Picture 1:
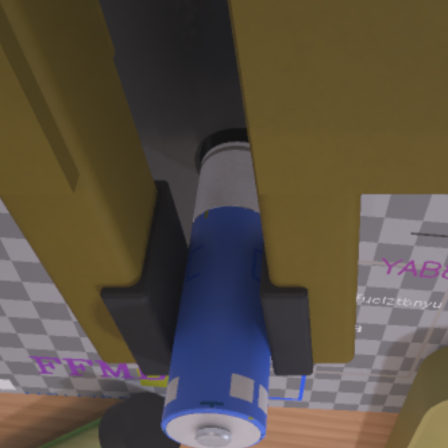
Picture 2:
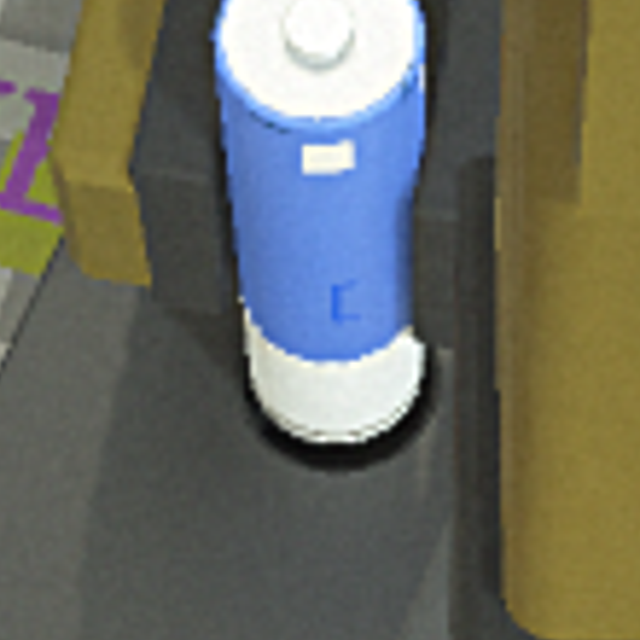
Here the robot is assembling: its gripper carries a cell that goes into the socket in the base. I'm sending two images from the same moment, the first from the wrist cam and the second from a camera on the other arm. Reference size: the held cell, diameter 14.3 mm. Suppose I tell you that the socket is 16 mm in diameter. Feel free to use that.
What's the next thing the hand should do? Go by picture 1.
It's lined up and straight, so push it straight in.
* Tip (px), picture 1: (242, 171)
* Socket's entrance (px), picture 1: (244, 166)
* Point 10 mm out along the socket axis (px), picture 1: (239, 208)
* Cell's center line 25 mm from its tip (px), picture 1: (229, 285)
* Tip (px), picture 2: (336, 366)
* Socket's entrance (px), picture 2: (338, 377)
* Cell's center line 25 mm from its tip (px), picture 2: (328, 218)
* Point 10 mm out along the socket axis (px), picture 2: (335, 322)
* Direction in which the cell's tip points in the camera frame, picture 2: [0.00, 0.29, 0.96]
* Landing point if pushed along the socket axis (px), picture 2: (336, 374)
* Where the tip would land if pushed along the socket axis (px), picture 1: (242, 165)
